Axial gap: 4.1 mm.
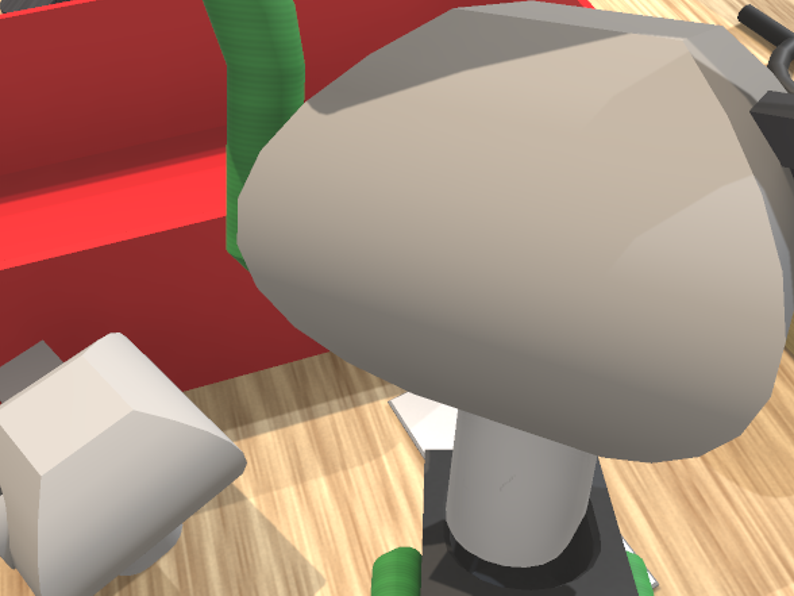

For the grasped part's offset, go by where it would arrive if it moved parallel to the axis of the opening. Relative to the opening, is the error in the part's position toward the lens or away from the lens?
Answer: Toward the lens
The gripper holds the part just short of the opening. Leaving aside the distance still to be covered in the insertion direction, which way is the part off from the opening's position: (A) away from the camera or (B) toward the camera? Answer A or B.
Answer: B
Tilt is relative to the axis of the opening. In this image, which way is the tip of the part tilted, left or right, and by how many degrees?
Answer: Left, 5 degrees
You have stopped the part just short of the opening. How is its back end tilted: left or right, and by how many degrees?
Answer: Right, 5°
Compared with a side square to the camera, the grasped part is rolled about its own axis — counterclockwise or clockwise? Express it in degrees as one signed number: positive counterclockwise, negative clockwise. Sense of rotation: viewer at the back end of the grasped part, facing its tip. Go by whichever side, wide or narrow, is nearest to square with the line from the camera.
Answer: -15
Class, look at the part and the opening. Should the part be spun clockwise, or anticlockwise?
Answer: anticlockwise
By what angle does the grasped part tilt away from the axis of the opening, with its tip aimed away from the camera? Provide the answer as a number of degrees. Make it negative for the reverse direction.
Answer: -1
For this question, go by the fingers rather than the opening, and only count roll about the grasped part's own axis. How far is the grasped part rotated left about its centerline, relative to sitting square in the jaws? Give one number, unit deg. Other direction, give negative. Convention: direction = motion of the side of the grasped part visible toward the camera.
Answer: +26
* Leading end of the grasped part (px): (517, 512)
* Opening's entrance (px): (519, 518)
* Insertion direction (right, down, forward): [0.00, 0.93, 0.38]
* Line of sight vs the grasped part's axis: 54°
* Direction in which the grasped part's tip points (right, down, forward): [-0.09, 0.92, 0.37]
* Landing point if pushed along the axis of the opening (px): (515, 544)
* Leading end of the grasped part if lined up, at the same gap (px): (521, 487)
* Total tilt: 5°
